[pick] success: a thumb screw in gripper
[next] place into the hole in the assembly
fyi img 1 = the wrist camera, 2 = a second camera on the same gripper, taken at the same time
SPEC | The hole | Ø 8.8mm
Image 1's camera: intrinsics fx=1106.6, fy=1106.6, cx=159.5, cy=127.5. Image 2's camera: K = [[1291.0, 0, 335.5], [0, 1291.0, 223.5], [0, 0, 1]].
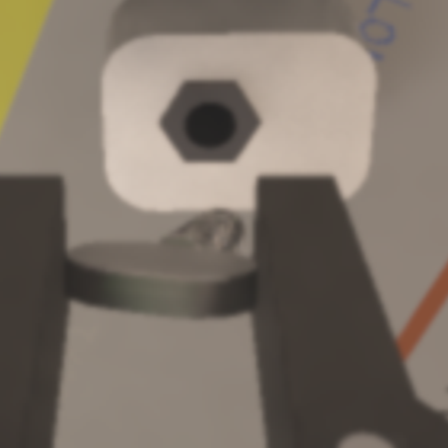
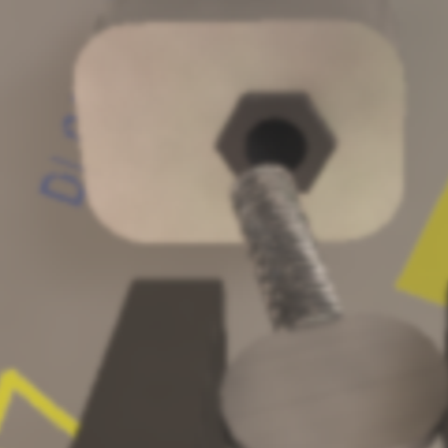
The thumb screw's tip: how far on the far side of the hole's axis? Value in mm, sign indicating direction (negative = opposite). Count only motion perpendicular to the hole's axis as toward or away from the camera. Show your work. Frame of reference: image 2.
Image 2: tip at (260, 187), hole at (275, 147)
Image 1: tip at (220, 232), hole at (210, 125)
Let g be the gap along the axis, d the offset away from image 2's camera, and s the offset to the right in image 2
s ≈ -1.4 mm
In image 2 it looks 4.9 mm out along the axis: 0.41 g + 0.91 d + 0.01 s = 4.9
In image 1 it looks 15.9 mm out along the axis: 0.47 g - 0.86 d - 0.19 s = 15.9
Solving: g = 23.6 mm, d = -5.3 mm
=> -5.3

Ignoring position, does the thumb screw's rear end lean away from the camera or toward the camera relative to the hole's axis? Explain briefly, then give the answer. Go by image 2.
Tip at (260, 187)
30 mm back along its center line: (334, 394)
If it were straight, that would be at (244, 321)
The difference has a component of 83.2 px away from the camera
At about 8.26 px/mm, that's 83.2 / 8.26 = 10.1 mm
Its rear end leans asin(10.1 / 30) = 20° that way, so its tip points toward the camera
=> away

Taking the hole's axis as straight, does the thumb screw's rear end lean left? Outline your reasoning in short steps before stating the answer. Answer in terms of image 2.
Tip at (260, 187)
30 mm back along its center line: (334, 394)
If it were straight, that would be at (244, 321)
The difference has a component of 99.9 px right
At about 9.86 px/mm, that's 99.9 / 9.86 = 10.1 mm
Its rear end leans asin(10.1 / 30) = 20° that way, so its tip points left
=> no

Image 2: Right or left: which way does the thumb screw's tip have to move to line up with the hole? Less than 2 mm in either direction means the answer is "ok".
ok
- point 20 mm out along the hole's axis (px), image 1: (215, 189)
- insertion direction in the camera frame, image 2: [0.00, -0.46, 0.89]
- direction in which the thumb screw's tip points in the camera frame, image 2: [-0.29, -0.74, 0.60]
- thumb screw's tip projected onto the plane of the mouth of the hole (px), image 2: (269, 111)
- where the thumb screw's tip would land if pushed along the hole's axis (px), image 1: (214, 154)
